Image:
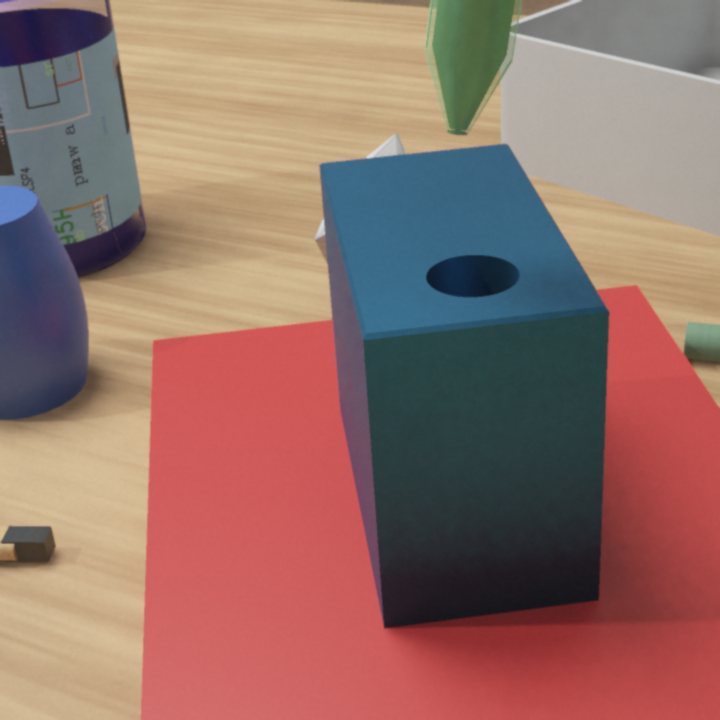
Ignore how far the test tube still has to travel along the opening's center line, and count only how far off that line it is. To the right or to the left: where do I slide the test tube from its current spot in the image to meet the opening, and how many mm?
To the right, 2 mm

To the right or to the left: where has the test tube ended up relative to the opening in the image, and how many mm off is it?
To the left, 2 mm

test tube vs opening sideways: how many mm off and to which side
2 mm, left

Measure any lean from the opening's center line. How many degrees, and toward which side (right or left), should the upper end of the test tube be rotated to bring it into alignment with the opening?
10° to the left

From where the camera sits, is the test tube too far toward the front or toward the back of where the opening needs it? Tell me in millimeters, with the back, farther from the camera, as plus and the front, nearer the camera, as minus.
+4 mm

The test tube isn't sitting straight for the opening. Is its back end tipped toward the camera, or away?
Away

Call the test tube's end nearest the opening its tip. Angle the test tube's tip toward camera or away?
away

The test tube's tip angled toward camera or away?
toward
